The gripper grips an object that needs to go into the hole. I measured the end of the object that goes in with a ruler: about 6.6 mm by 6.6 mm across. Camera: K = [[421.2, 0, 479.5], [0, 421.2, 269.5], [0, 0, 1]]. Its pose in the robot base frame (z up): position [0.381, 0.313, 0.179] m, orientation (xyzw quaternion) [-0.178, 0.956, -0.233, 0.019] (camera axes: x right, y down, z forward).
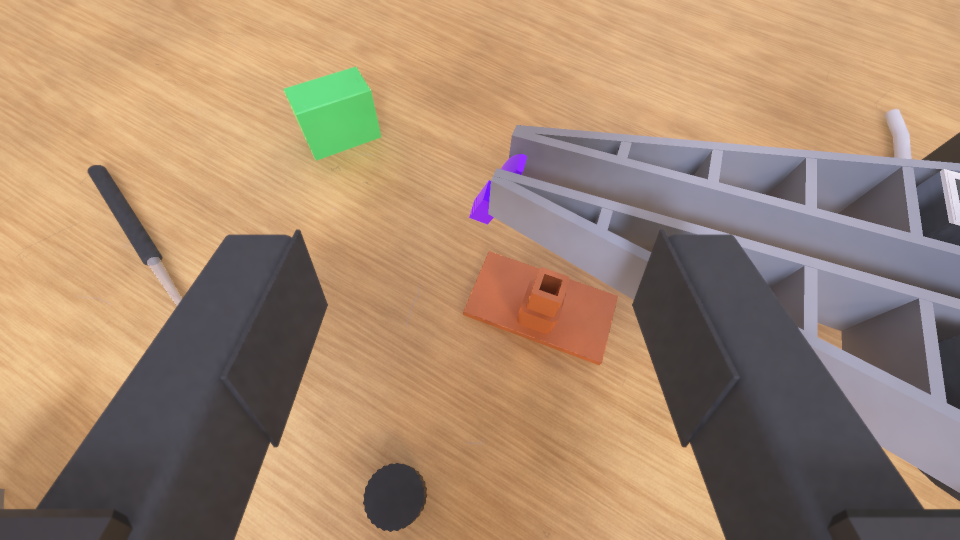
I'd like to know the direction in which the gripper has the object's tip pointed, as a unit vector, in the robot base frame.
[0.30, -0.16, -0.94]

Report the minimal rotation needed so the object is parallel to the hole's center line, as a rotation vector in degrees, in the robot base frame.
[9, 17, 0]

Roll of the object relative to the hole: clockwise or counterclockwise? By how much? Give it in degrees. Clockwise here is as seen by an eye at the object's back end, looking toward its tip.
7° counterclockwise

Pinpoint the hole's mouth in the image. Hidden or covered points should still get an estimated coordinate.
[550, 284]

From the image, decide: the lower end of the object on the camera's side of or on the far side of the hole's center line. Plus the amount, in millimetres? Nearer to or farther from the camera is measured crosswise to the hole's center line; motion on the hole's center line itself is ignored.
4.9 mm to the far side

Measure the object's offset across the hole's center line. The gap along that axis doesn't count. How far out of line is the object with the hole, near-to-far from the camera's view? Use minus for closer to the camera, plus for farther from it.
+4.9 mm

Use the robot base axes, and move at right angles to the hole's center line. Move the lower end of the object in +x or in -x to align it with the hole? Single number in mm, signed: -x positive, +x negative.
30.9

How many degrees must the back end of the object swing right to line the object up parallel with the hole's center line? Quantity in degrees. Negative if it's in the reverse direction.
-16

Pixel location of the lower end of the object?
[480, 212]

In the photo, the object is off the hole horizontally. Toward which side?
The left side

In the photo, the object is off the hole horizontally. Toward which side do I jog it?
The right side

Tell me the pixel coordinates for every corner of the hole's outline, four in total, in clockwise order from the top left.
[544, 273], [562, 280], [557, 296], [539, 289]

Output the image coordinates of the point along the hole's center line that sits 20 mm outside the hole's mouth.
[562, 260]

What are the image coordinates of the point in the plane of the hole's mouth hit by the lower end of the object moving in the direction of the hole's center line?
[477, 254]

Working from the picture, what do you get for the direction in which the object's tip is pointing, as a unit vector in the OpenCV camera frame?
[-0.27, 0.20, 0.94]

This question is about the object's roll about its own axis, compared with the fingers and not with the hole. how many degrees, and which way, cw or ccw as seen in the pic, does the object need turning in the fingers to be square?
9° cw

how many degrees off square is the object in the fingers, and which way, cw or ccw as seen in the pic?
9° ccw

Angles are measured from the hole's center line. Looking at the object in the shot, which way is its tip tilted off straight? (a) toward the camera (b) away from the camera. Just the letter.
b
